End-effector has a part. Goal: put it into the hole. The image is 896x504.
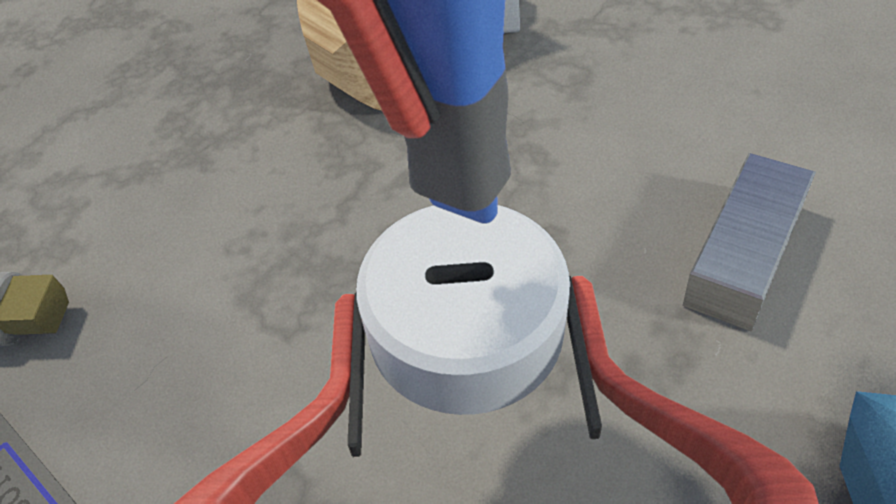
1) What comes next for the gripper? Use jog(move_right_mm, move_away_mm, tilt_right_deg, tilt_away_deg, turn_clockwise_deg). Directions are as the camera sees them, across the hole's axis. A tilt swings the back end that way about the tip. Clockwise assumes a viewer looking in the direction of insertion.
jog(-1.4, -0.2, 1, -1, -33)
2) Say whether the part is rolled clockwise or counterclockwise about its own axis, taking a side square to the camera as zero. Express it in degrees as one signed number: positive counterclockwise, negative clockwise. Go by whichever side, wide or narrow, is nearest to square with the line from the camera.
-34
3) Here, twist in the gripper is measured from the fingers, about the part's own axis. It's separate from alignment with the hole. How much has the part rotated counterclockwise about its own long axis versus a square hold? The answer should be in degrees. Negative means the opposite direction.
0
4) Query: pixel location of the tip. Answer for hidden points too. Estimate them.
(463, 207)
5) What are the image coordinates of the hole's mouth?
(459, 273)
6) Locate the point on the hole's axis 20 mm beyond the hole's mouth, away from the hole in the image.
(452, 193)
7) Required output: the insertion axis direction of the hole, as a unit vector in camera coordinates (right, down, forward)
[0.06, 0.62, 0.79]
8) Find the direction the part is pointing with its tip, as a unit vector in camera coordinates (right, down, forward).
[0.09, 0.63, 0.77]
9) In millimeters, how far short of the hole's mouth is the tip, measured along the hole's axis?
16.5 mm
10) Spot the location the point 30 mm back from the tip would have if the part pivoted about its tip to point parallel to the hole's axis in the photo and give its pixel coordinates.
(452, 43)
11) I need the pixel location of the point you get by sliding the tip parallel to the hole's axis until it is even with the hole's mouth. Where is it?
(467, 271)
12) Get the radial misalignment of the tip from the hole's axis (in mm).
1.5 mm
